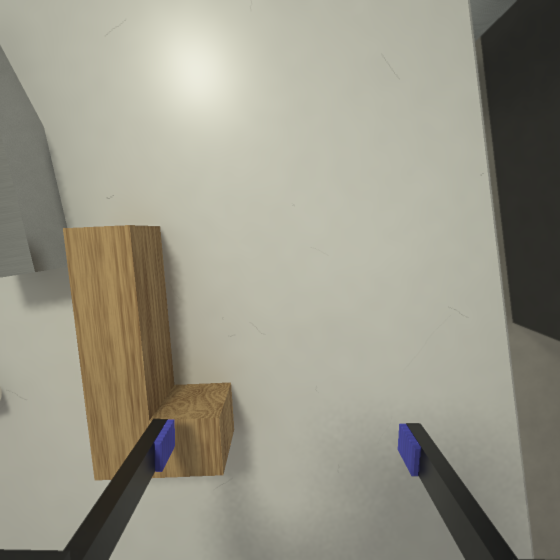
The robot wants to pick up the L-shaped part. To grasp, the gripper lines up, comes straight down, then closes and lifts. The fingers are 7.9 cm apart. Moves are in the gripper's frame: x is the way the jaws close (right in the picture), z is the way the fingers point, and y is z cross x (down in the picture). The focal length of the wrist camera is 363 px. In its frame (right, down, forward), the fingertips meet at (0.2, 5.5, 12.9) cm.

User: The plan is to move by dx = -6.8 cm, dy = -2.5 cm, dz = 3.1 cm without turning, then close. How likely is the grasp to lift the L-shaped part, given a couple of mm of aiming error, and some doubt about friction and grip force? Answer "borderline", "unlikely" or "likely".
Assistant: likely

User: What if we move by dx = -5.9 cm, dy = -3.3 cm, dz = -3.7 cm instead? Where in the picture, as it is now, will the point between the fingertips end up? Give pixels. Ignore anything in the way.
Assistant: (50, 388)

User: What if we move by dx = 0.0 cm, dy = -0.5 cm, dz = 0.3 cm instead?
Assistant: (286, 416)

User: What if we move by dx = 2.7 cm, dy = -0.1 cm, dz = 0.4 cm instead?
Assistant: (360, 428)
